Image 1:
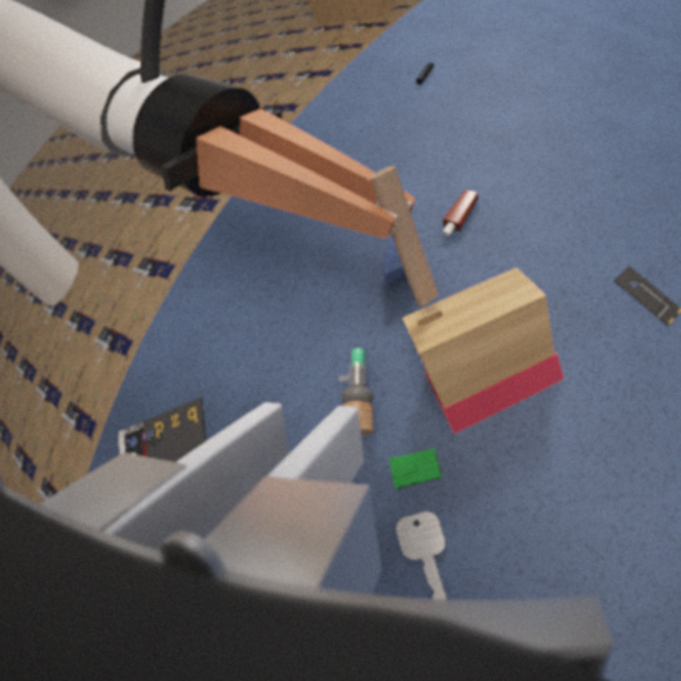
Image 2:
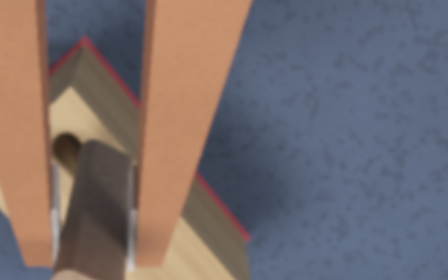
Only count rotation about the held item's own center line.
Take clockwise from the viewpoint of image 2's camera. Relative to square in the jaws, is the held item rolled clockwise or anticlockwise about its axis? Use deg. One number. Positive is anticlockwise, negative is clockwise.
-24
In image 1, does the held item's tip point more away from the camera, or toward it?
Away
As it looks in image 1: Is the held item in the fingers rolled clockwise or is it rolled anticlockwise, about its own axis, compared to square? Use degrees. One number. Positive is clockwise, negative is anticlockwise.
+24
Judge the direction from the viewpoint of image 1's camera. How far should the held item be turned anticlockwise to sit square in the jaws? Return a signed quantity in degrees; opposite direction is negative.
+24
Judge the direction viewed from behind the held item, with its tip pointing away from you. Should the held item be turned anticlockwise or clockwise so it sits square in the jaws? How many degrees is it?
Anticlockwise, 24 degrees
